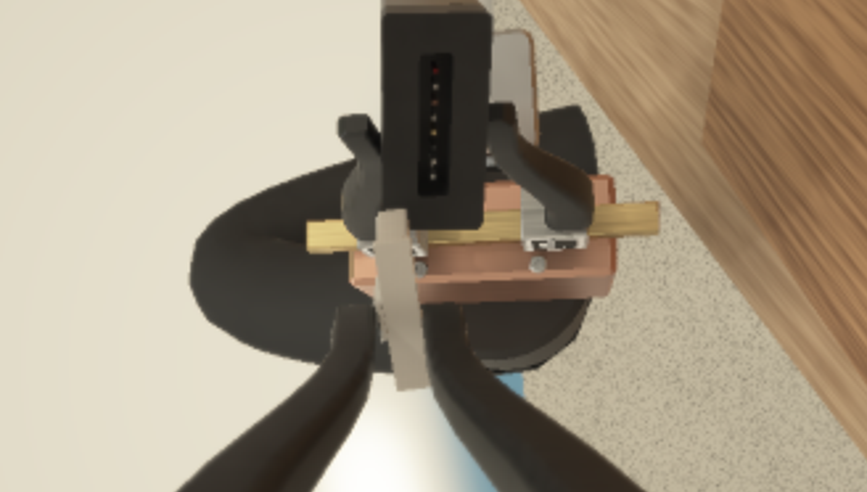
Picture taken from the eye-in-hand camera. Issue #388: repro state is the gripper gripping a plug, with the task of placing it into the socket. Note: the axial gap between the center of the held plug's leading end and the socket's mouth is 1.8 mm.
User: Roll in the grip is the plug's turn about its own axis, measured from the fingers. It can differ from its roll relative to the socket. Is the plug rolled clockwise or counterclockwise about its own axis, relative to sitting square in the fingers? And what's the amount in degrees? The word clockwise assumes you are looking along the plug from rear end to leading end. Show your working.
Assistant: Across its leading end, its midline runs from x=387, y=275 to x=415, y=271
Square in the fingers, that would run from x=387, y=273 to x=415, y=272
So it's rolled about 7° counterclockwise
Final answer: Counterclockwise, 7 degrees
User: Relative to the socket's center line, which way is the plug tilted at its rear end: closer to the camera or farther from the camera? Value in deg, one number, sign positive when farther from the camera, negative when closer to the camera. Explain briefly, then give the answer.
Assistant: Leading end at x=401, y=273
20 mm back along its center line: x=402, y=314
If it were straight, that would be at x=404, y=322
The difference has a component of 8.1 px closer to the camera
At about 5.79 px/mm, that's 8.1 / 5.79 = 1.4 mm
Its rear end leans asin(1.4 / 20) = 4° that way, so its leading end points farther from the camera
Final answer: -4
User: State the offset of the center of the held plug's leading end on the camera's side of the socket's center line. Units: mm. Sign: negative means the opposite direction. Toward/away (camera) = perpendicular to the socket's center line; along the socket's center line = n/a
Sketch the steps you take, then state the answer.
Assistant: Leading end at x=401, y=273, socket at x=434, y=127
Gap along the axis ≈ 1.8 mm
Pushed straight in, it lands at x=400, y=269
Its miss has a component of 135.0 px farther from the camera
Scale that way ≈ 5.63 px/mm
Offset = 135.0 / 5.63 = 24.0 mm
Final answer: -24.0
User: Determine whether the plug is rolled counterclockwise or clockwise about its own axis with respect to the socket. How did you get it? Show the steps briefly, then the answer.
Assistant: Across its leading end, its midline runs from x=387, y=275 to x=415, y=271
Matched to the socket, that would run from x=387, y=273 to x=415, y=273
So it's rolled about 8° counterclockwise
Final answer: Counterclockwise
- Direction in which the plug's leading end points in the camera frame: [0.01, -0.41, 0.91]
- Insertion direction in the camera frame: [-0.01, -0.48, 0.88]
